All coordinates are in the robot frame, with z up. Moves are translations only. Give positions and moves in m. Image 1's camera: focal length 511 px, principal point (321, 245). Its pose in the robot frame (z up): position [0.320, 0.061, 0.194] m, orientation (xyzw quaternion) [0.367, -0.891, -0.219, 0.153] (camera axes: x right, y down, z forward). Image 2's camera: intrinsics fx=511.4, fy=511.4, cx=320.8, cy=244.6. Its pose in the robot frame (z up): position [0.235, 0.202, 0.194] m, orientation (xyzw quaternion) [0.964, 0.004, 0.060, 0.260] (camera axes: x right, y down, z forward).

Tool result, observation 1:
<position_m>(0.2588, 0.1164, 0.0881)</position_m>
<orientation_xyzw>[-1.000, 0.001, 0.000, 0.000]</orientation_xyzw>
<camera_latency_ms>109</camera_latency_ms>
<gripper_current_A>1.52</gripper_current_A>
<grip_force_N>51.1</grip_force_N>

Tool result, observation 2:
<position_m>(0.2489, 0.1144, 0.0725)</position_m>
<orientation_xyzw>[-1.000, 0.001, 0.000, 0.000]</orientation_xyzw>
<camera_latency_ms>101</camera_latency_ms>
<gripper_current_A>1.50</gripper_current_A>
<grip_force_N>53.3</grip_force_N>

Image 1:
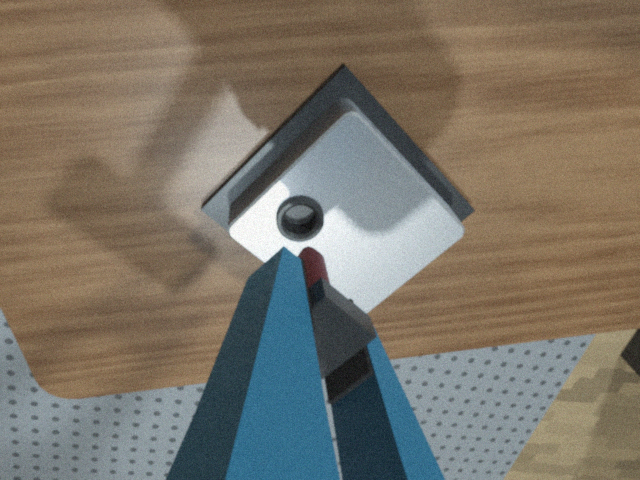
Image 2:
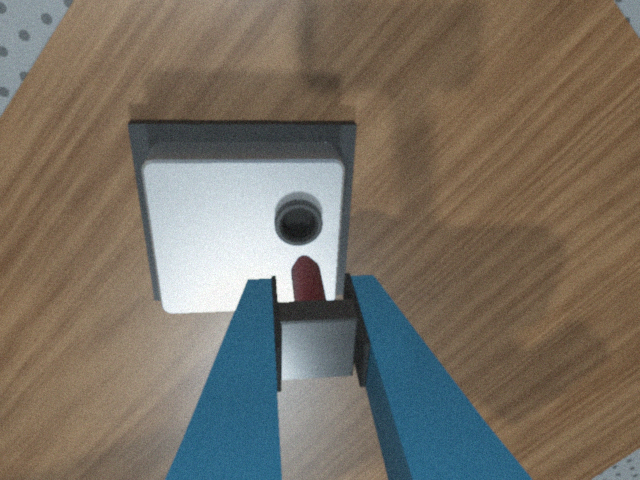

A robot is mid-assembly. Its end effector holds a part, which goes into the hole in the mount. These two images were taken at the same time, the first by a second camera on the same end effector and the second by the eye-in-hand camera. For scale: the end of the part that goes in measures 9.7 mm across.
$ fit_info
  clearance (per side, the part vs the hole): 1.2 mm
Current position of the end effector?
(0.2489, 0.1144, 0.0725)

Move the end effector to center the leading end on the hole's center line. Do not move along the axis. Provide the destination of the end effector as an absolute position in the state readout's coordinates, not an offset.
(0.2489, 0.1154, 0.0725)

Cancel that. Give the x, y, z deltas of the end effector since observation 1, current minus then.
(-0.0099, -0.0020, -0.0156)
